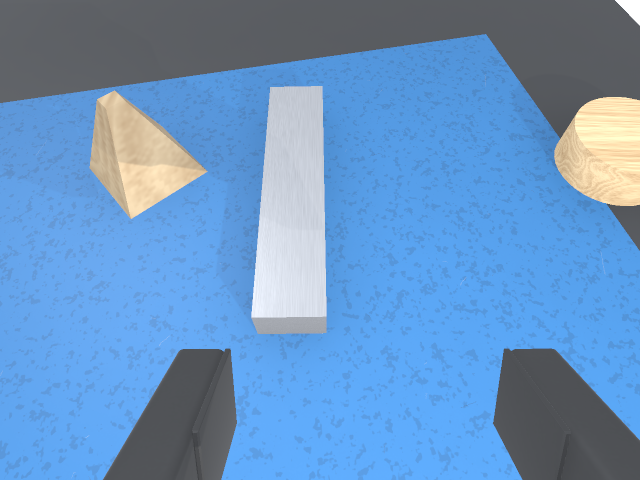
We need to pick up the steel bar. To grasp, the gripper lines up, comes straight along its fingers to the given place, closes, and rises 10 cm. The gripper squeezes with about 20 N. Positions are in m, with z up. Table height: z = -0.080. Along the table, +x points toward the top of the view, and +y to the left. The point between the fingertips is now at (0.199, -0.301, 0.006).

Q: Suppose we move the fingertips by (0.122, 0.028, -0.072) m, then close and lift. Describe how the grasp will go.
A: It's held firmly, and lifts cleanly.

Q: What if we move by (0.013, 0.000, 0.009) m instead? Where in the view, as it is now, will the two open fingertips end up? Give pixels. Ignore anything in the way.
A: (233, 326) and (498, 325)

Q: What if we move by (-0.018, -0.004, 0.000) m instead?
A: (241, 462) and (529, 463)
